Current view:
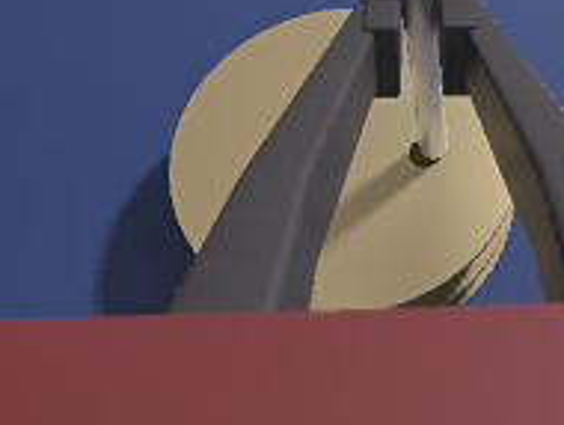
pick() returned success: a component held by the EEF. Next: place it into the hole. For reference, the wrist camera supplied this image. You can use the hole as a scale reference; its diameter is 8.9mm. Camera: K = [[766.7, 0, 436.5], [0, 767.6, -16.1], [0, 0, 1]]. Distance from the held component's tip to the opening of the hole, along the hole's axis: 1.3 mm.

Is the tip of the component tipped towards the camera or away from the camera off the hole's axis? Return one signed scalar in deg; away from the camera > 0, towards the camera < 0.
0
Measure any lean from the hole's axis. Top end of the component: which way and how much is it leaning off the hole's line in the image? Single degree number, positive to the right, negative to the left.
-3°
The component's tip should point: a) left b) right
a
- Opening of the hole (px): (424, 153)
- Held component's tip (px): (433, 146)
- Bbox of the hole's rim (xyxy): [408, 139, 439, 167]
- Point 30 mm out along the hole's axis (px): (423, 90)
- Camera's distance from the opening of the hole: 22.0 cm
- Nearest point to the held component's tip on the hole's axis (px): (424, 150)
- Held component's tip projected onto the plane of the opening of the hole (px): (433, 148)
